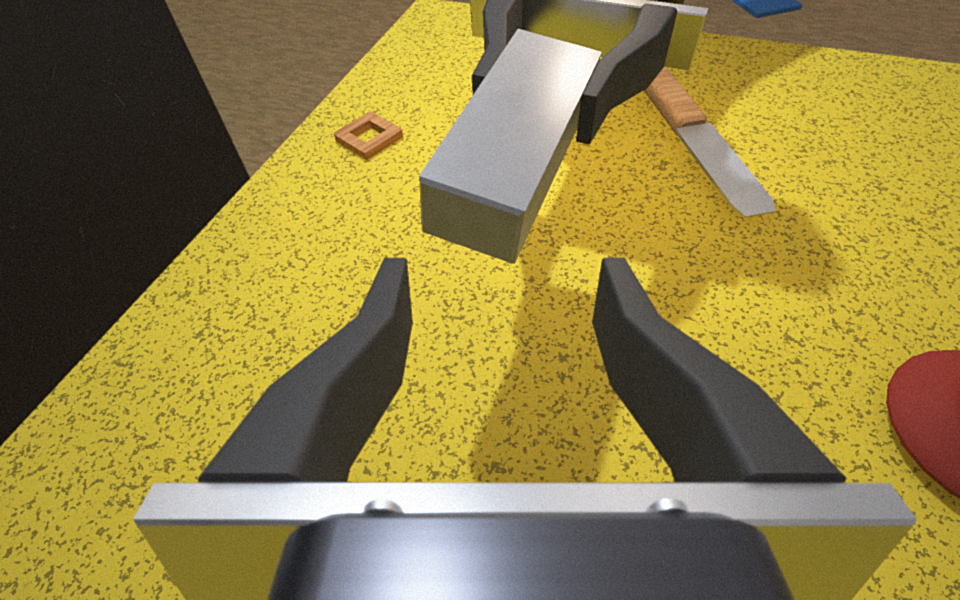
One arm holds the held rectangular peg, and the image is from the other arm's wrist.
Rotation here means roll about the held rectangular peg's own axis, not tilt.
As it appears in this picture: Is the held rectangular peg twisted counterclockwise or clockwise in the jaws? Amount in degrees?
7° clockwise

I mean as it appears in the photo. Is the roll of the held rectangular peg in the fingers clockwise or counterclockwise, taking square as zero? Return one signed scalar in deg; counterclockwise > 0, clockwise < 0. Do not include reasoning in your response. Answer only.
-7

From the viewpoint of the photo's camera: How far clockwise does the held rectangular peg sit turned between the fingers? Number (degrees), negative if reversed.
7
